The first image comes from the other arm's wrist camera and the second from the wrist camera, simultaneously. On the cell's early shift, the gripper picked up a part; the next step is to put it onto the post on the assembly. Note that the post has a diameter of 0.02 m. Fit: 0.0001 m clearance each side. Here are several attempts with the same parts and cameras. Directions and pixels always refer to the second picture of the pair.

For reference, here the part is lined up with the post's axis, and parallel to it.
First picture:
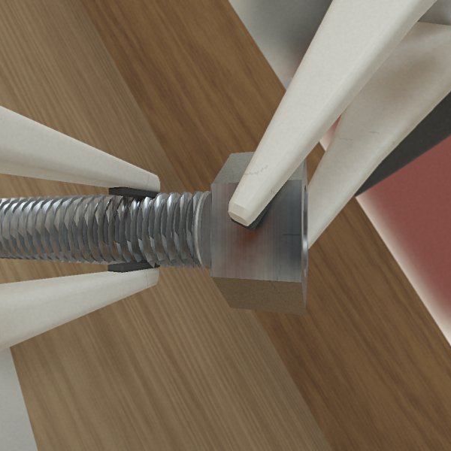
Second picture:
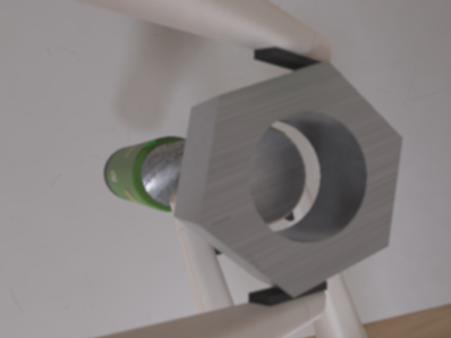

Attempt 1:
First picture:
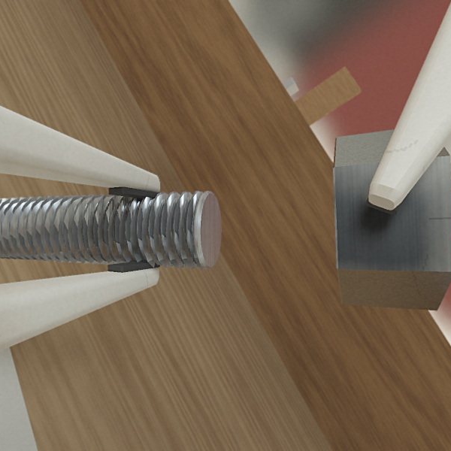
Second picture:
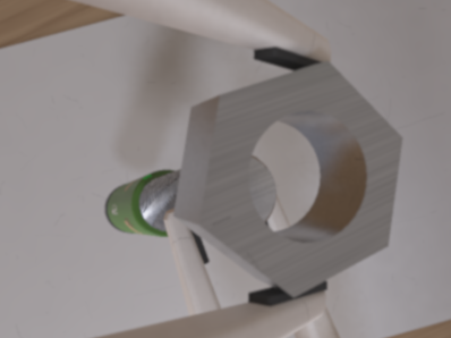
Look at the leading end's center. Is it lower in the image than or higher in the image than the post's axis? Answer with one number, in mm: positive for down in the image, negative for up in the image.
-2
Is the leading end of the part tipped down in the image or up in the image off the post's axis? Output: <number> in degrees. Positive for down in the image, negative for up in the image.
-5
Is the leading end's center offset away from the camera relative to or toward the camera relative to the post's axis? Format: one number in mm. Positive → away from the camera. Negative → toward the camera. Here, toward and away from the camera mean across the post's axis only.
-3

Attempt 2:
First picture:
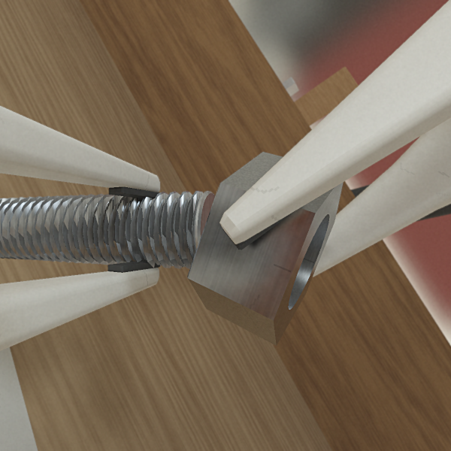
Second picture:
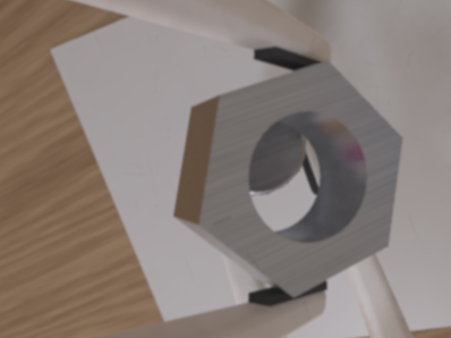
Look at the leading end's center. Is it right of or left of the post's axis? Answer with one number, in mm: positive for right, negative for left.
3
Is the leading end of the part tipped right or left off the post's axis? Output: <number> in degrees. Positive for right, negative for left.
-21
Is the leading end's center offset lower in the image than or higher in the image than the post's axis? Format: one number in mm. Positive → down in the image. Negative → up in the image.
6

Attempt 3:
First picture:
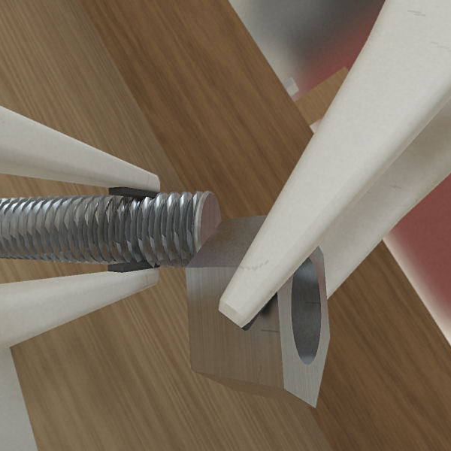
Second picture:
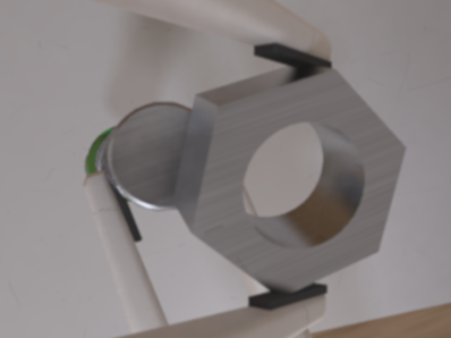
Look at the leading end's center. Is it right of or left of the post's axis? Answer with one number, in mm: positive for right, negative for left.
18
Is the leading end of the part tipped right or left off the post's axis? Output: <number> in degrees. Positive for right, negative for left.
0
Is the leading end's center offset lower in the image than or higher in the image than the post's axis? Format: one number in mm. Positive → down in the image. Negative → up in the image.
1

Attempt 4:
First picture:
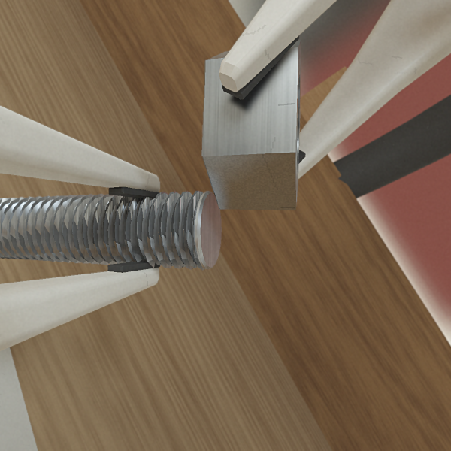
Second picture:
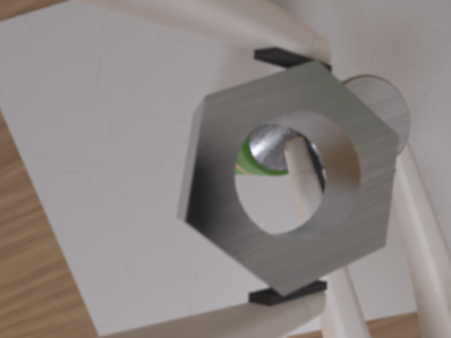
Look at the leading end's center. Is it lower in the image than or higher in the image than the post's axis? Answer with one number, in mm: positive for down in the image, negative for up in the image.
9
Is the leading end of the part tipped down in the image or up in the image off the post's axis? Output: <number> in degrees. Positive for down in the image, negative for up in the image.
3
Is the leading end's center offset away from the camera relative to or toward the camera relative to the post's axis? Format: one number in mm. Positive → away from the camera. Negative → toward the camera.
-22
